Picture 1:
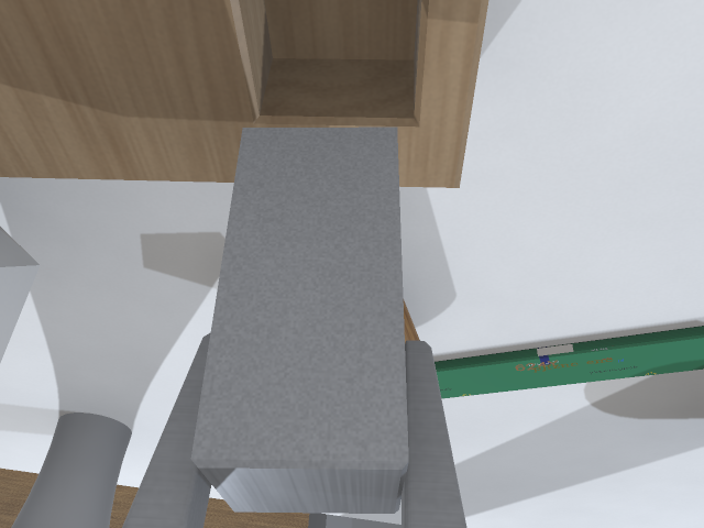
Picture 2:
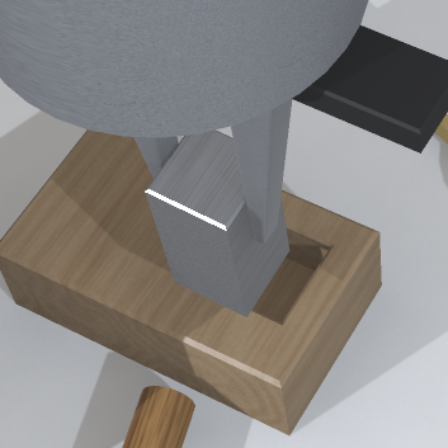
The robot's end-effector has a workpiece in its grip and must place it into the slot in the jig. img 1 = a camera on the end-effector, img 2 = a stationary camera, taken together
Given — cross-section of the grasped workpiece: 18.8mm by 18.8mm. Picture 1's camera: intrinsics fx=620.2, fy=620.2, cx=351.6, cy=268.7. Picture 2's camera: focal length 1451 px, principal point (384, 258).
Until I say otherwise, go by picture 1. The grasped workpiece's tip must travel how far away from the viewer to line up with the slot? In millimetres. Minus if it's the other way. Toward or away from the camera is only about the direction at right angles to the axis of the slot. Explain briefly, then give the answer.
Picture 1: leading end at (324, 175), slot at (331, 51)
Picture 2: leading end at (232, 267), slot at (263, 263)
Let g be the gap along the axis, d the offset away from picture 1's camera, and s the offset to the right in picture 1
s ≈ 1.2 mm
In picture 1 it looks 15.8 mm out along the axis: 0.56 g + 0.83 d - 0.01 s = 15.8
In picture 2 it looks 0.2 mm out along the axis: 0.54 g - 0.57 d - 0.62 s = 0.2
Solving: g = 12.8 mm, d = 10.4 mm
Final answer: -10.4

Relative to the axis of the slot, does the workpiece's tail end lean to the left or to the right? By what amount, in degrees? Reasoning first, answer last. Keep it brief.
Leading end at (324, 175)
30 mm back along its center line: (313, 385)
If it were straight, that would be at (299, 376)
The difference has a component of 15.1 px to the right
At about 9.37 px/mm, that's 15.1 / 9.37 = 1.6 mm
Its tail end leans asin(1.6 / 30) = 3° that way, so its leading end points to the left
Final answer: right, 3°

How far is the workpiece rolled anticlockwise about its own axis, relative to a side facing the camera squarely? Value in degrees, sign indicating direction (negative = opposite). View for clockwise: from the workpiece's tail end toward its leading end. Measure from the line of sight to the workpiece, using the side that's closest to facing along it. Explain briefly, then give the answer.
Across its leading end, its midline runs from (259, 175) to (390, 175)
Square to the camera, that would run from (258, 171) to (389, 179)
So it's rolled about 5° anticlockwise
Final answer: +5

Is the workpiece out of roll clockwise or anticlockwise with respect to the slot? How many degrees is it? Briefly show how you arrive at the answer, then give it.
Across its leading end, its midline runs from (259, 175) to (390, 175)
Matched to the slot, that would run from (259, 176) to (390, 175)
So it's rolled about 1° clockwise
Final answer: clockwise, 1°

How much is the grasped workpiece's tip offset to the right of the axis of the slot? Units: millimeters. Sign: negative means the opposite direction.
+1.2

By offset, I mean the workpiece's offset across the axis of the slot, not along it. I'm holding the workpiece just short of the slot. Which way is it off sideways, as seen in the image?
Right.

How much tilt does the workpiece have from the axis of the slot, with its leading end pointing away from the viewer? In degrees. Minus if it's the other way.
-4
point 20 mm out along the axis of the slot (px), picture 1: (317, 153)
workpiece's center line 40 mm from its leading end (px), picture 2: (210, 176)
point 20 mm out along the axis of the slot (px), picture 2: (255, 215)
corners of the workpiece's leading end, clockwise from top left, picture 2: (219, 220), (286, 252), (246, 315), (178, 281)
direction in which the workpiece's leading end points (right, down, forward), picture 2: [0.02, 0.46, 0.89]
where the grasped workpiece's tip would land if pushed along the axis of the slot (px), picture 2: (238, 296)
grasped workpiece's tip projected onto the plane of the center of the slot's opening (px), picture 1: (331, 114)

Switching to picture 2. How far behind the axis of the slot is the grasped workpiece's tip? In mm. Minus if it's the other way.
-7.7
